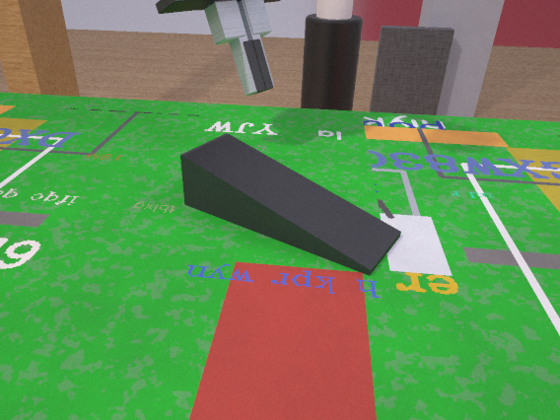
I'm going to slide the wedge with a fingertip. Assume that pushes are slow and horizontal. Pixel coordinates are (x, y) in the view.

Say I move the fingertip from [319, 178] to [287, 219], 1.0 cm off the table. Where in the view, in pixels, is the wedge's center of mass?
[264, 195]

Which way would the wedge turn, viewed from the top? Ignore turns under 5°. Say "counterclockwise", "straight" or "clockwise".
clockwise
